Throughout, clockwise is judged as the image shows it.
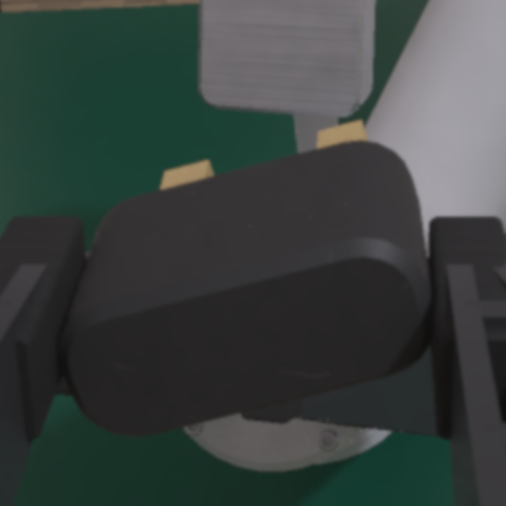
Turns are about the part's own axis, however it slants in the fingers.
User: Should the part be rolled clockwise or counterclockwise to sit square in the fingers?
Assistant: clockwise

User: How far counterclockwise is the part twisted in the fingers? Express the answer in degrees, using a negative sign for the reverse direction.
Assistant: 15
